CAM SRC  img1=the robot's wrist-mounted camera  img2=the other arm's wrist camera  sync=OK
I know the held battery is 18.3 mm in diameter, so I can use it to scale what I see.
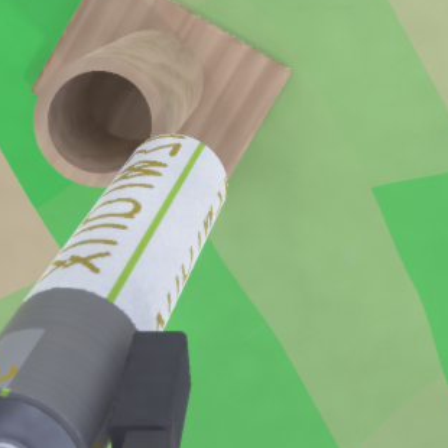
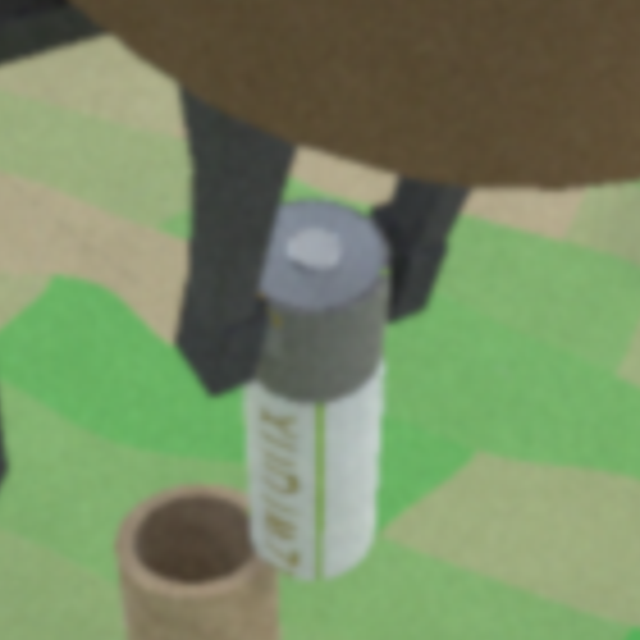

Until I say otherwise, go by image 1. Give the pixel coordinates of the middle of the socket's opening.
(99, 122)
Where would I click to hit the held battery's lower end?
(177, 179)
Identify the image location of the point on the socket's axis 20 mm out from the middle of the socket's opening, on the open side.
(66, 148)
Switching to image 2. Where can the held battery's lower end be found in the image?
(312, 527)
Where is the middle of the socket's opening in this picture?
(196, 538)
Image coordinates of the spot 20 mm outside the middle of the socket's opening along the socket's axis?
(188, 440)
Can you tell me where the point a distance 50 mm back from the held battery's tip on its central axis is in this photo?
(313, 328)
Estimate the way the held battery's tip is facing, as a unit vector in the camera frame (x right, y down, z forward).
[-0.11, 0.56, 0.82]
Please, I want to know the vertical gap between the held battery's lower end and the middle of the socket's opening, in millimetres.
2.5 mm
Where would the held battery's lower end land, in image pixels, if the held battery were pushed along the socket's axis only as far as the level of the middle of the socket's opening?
(312, 539)
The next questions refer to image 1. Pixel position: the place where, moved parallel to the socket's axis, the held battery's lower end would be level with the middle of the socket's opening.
(179, 176)
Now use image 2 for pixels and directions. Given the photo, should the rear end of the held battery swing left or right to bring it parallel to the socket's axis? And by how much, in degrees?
0°
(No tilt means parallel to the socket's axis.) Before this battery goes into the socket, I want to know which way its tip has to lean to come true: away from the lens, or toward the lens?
Toward the lens
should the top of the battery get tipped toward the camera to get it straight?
no
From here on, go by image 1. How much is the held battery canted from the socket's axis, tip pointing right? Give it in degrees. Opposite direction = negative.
7
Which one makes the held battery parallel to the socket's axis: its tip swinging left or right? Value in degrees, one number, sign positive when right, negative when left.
-7
